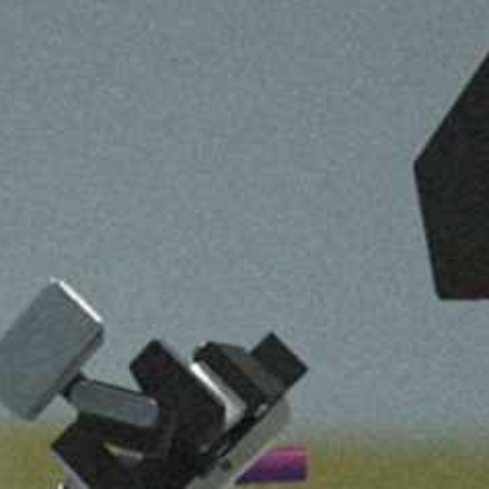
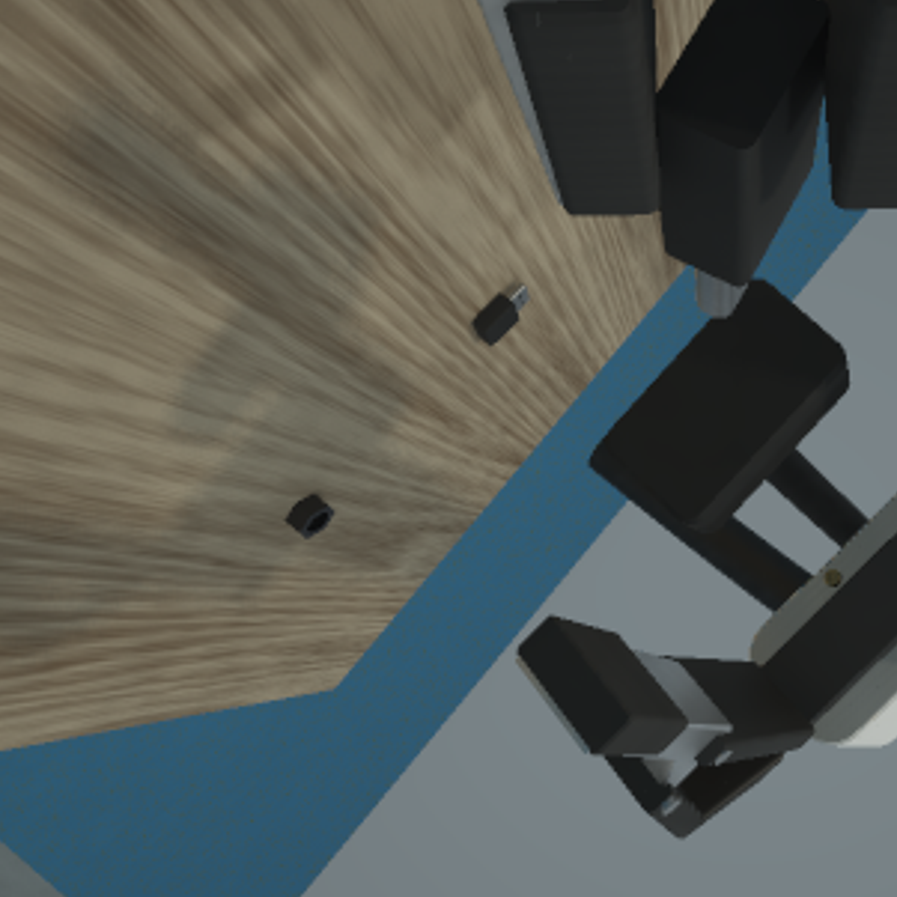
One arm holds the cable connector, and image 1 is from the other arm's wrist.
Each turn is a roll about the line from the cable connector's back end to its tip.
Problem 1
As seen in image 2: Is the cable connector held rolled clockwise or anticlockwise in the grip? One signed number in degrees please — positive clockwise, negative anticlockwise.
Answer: 29

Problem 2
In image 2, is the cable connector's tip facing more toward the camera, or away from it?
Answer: Away
